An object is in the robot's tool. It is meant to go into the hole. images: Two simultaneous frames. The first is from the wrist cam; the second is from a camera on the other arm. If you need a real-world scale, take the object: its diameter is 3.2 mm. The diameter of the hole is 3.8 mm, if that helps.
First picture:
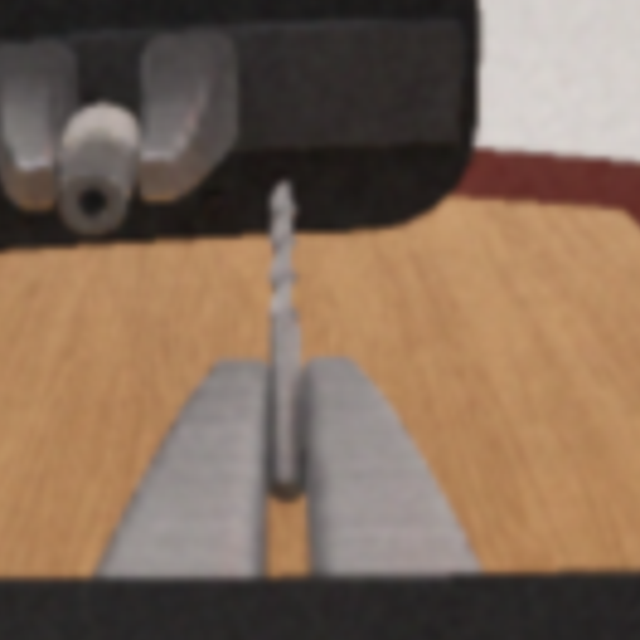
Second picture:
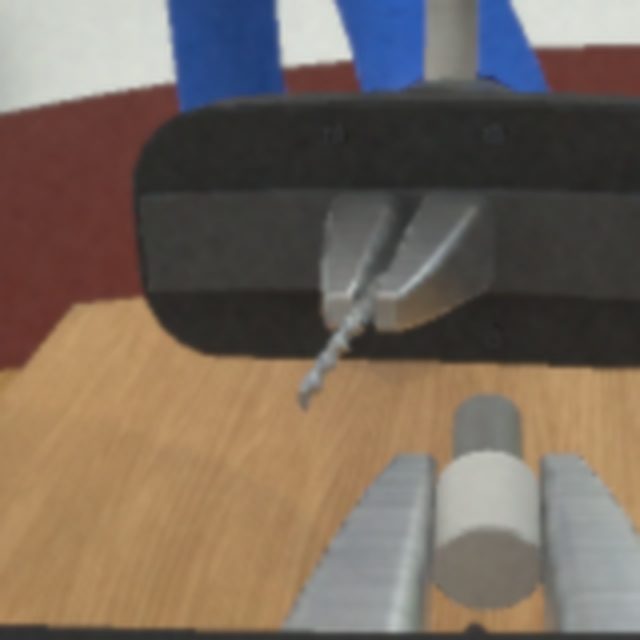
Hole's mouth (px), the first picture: (92, 203)
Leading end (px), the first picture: (283, 194)
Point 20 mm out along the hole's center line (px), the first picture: (82, 260)
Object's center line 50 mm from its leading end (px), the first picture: (286, 447)
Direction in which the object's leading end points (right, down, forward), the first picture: [0.00, -0.62, 0.78]
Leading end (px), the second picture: (303, 400)
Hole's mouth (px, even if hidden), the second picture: (487, 421)
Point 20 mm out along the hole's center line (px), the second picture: (487, 346)
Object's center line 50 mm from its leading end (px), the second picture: (376, 291)
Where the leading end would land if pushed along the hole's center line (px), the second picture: (299, 415)
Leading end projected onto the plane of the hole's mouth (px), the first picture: (280, 185)
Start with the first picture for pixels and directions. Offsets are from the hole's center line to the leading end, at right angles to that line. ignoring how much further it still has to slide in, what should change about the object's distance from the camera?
make it farther
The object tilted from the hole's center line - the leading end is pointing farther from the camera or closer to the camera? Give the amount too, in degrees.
Closer, 8 deg
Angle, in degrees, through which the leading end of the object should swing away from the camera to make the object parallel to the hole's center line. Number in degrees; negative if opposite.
8
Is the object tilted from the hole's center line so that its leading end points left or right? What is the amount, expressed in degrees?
Right, 5 deg
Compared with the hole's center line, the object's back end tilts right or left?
Left
